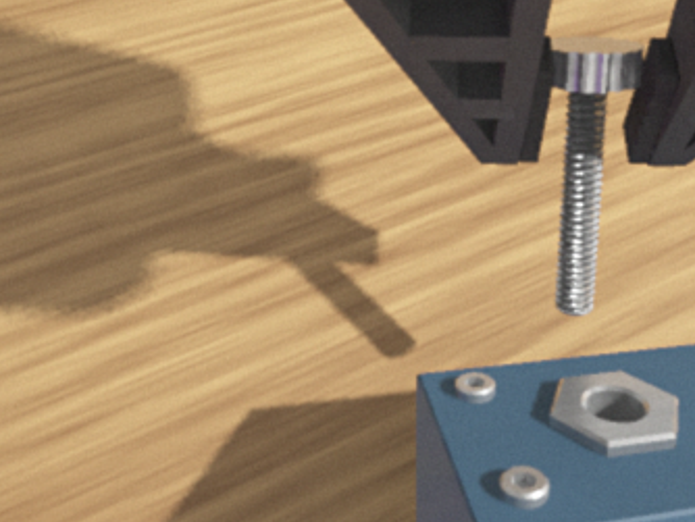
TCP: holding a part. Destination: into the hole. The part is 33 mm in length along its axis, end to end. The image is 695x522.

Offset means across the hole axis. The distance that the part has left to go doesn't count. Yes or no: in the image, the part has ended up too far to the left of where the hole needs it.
Yes

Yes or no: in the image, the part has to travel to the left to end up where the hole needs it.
No

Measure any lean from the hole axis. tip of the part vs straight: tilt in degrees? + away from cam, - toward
+2°

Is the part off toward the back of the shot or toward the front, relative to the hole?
Toward the back

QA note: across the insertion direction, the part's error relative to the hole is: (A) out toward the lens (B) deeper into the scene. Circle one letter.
B

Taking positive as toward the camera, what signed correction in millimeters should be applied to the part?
+18 mm
